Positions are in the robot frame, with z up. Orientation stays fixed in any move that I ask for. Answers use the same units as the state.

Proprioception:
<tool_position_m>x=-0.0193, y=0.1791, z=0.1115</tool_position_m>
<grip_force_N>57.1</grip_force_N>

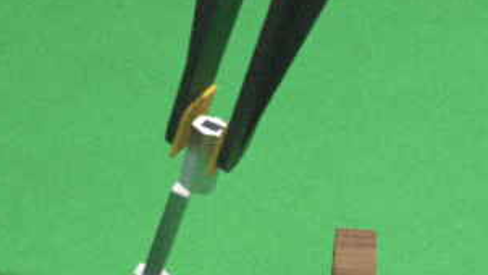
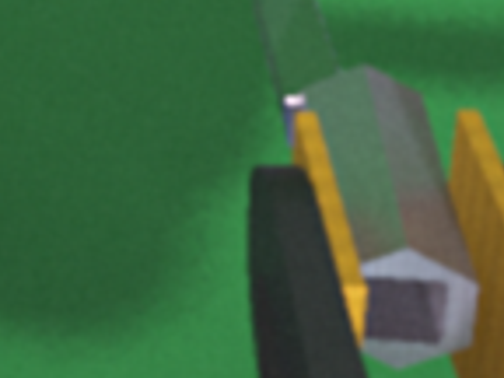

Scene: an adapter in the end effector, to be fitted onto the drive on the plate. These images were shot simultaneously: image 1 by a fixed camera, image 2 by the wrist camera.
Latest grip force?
57.1 N
